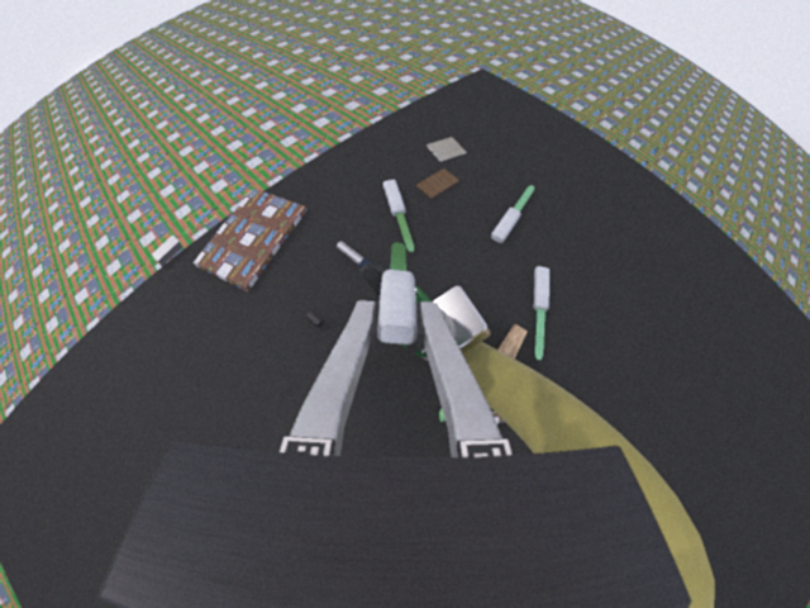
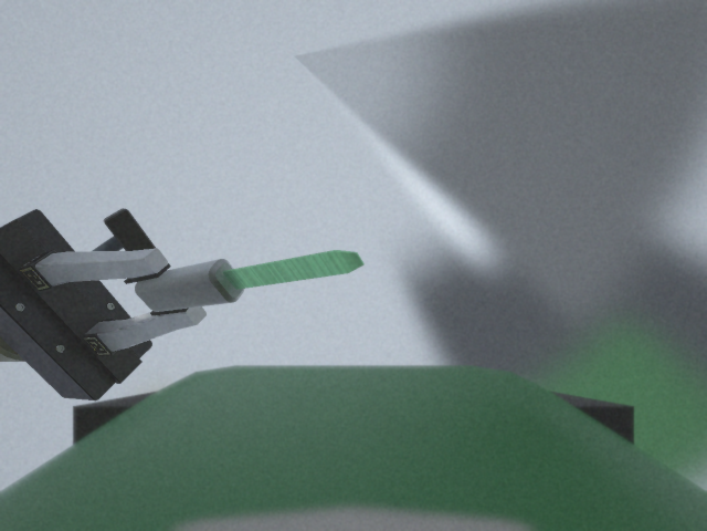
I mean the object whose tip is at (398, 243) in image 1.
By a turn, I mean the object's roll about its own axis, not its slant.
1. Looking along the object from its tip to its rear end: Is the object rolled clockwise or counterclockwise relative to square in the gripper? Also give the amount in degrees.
Counterclockwise, 5 degrees
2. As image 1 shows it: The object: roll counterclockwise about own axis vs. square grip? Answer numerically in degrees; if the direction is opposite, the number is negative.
-5
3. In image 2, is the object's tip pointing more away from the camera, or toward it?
Toward
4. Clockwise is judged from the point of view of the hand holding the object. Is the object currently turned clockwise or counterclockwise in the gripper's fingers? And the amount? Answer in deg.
Clockwise, 5 degrees
